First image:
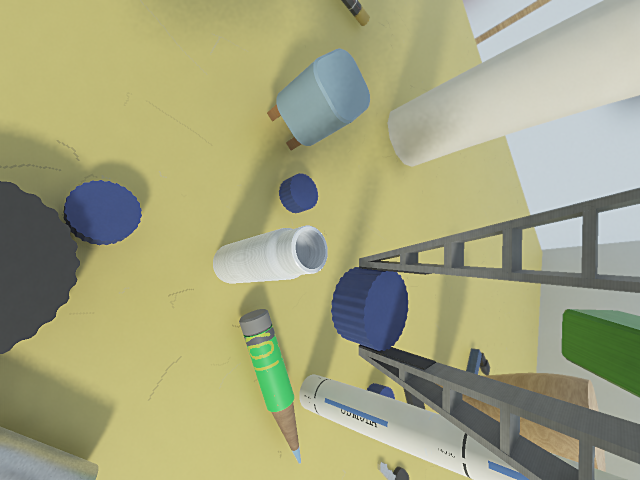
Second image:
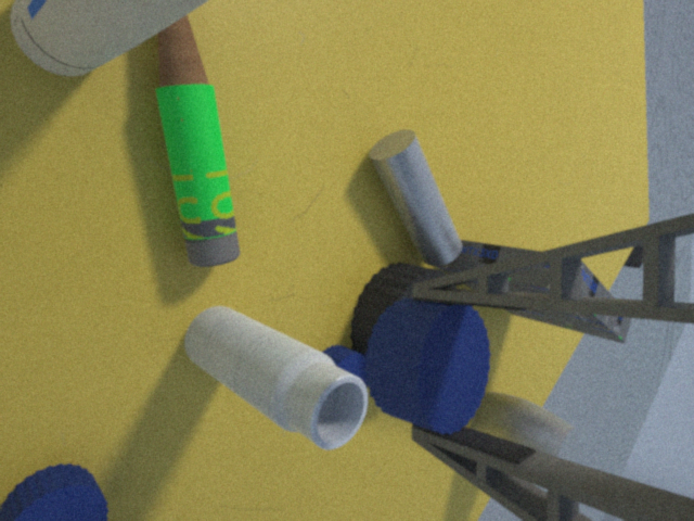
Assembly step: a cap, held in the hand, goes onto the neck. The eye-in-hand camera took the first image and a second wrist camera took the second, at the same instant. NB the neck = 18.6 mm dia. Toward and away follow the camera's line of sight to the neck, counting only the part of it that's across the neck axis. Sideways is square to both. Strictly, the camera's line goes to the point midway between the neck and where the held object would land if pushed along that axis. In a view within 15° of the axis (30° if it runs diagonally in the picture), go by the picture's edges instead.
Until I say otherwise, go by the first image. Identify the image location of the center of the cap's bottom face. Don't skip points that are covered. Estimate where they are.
(356, 303)

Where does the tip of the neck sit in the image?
(311, 249)

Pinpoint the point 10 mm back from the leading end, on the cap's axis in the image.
(381, 308)

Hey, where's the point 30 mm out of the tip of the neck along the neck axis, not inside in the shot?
(376, 237)

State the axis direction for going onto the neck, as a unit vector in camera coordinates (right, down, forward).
[-0.68, 0.13, 0.72]

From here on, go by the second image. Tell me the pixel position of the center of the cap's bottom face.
(405, 356)

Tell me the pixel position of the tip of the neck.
(341, 412)

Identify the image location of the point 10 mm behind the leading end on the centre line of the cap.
(447, 365)

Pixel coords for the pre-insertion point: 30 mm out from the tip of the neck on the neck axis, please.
(444, 474)

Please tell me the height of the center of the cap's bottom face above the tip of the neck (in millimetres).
18.2

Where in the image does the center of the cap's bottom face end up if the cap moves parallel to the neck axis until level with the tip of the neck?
(346, 332)

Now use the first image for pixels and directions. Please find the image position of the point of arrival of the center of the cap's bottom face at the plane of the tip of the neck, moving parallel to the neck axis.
(318, 302)

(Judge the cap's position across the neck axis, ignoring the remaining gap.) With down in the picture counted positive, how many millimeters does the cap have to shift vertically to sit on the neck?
-20.3 mm

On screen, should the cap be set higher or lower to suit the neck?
higher

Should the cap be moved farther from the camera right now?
No

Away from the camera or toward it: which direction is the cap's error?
Away from the camera.

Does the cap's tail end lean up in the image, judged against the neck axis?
No

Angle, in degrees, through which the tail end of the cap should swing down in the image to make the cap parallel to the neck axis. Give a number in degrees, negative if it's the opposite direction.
-8

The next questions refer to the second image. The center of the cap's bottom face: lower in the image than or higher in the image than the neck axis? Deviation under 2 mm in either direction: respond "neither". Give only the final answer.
Higher

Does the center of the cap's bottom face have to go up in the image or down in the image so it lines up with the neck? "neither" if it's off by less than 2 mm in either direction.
Down
